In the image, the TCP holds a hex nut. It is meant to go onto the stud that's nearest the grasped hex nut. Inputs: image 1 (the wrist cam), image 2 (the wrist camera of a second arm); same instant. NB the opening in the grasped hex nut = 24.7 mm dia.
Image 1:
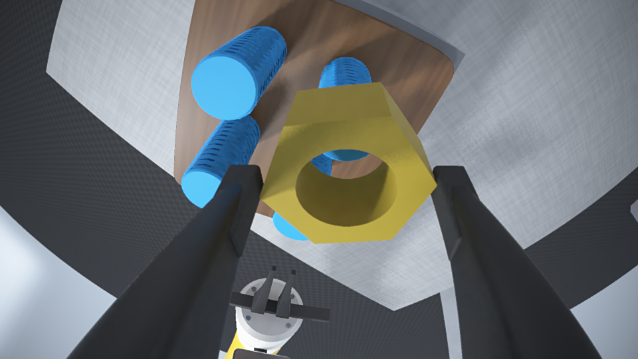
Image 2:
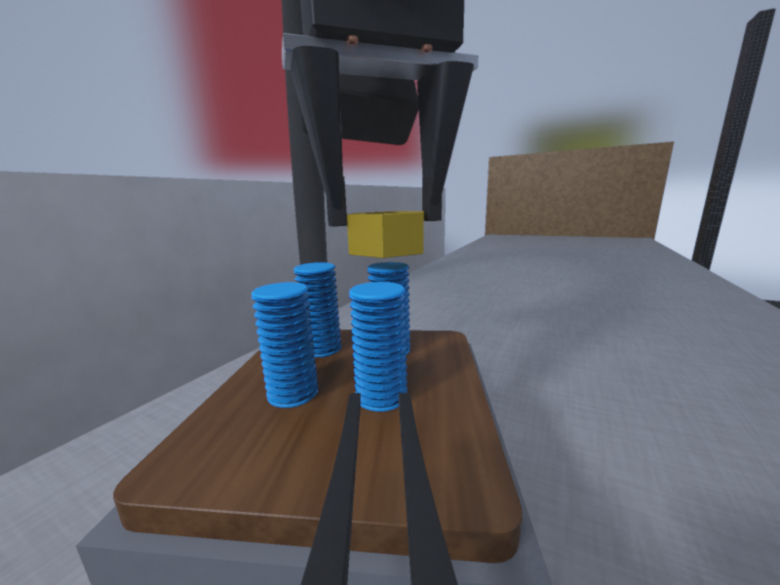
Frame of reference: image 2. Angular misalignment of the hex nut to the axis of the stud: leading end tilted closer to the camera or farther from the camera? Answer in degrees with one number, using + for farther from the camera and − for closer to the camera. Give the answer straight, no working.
0
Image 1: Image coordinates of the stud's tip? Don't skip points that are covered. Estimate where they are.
[346, 133]
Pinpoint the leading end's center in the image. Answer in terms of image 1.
[346, 146]
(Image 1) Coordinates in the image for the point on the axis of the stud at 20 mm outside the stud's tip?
[346, 171]
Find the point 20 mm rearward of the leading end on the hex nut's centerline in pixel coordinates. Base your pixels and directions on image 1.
[346, 191]
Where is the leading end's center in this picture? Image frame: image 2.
[387, 251]
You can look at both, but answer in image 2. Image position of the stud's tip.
[388, 265]
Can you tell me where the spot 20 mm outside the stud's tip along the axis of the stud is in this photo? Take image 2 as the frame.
[387, 228]
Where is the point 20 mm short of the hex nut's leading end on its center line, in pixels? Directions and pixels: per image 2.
[386, 213]
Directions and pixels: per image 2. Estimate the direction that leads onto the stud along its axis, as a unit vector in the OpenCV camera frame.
[0.03, 0.96, 0.28]
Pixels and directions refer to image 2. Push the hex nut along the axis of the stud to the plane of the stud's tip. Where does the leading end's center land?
[388, 265]
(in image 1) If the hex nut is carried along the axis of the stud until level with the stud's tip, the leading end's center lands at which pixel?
[346, 132]
